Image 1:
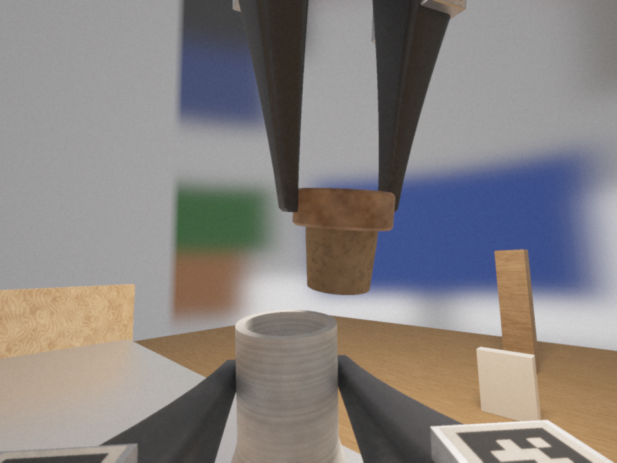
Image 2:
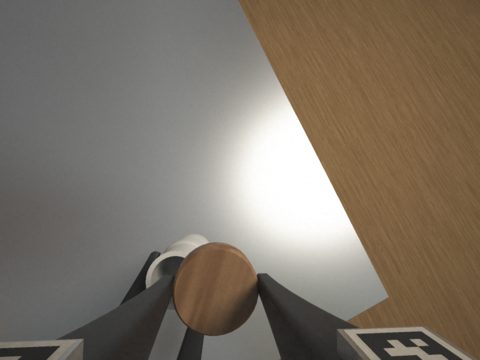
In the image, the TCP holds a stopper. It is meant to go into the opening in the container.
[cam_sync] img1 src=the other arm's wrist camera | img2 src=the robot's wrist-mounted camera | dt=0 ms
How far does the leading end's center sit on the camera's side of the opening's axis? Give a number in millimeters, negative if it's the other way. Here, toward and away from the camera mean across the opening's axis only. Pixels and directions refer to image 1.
-17.2
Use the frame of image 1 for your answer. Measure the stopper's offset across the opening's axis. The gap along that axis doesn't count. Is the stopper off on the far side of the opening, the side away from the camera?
Yes
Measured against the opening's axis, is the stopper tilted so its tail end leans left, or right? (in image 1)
Right
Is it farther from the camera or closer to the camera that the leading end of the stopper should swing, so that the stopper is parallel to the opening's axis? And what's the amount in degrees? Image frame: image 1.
Closer, 4 deg
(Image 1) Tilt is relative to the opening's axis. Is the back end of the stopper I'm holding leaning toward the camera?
Yes.
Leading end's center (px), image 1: (338, 286)
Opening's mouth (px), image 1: (286, 322)
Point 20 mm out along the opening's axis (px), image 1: (285, 262)
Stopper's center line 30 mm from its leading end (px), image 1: (342, 209)
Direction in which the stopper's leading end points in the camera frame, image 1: [-0.05, 1.00, 0.07]
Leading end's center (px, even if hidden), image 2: (214, 267)
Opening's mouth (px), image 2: (174, 279)
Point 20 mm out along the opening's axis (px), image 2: (167, 289)
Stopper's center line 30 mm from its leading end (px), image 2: (216, 286)
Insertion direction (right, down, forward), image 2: [-0.08, 0.16, 0.98]
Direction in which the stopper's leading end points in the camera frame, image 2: [-0.12, 0.07, 0.99]
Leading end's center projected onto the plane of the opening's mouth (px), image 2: (214, 264)
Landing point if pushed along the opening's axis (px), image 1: (338, 308)
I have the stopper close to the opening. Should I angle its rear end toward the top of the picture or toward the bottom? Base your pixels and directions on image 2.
Top
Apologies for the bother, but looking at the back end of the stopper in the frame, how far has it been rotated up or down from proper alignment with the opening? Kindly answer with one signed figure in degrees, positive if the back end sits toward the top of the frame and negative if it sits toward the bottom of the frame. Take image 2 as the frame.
-5°
